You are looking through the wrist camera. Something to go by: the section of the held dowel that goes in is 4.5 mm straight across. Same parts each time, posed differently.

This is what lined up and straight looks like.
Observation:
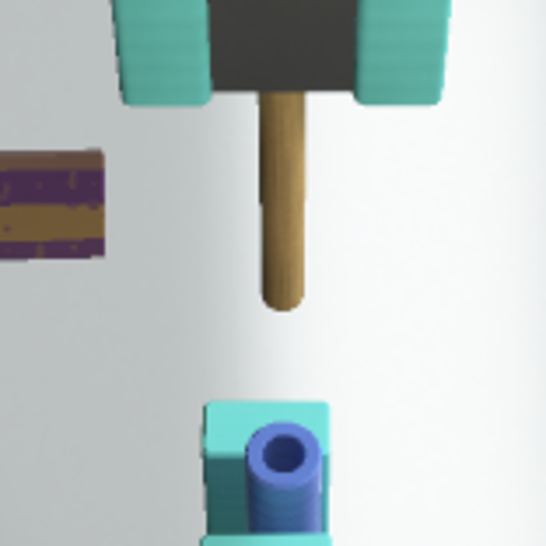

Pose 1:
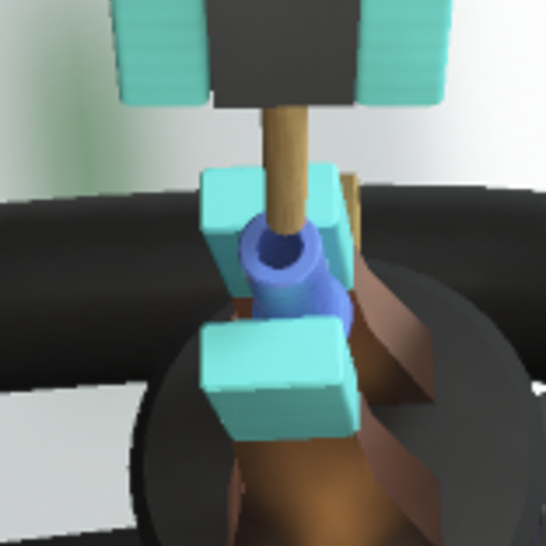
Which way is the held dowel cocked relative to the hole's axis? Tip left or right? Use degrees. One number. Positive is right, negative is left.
-6.2

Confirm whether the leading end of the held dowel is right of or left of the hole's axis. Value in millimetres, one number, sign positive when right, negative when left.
1.8

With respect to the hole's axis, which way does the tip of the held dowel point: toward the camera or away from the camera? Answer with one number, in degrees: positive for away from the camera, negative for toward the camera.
-1.8

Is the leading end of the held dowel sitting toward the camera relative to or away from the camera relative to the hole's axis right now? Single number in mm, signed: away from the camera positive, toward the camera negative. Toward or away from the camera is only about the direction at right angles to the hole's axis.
2.1

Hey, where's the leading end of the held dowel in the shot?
(286, 216)

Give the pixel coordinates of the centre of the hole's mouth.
(278, 246)

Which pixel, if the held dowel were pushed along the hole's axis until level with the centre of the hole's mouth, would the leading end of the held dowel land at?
(288, 224)

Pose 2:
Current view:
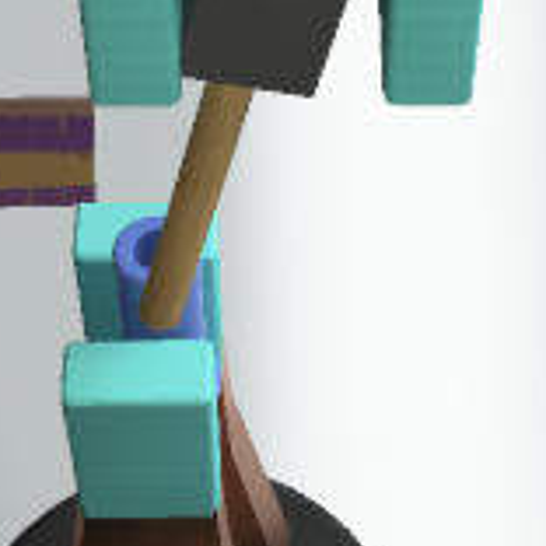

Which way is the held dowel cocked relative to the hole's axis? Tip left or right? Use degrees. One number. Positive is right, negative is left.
-14.3

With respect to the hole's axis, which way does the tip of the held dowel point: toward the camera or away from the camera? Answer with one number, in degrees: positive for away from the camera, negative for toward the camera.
-4.6

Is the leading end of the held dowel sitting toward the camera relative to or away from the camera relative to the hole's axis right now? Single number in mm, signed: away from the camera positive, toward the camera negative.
-8.7

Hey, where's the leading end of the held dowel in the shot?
(159, 313)

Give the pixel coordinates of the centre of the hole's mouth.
(156, 248)

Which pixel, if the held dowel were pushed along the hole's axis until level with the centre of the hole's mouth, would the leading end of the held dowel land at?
(159, 317)
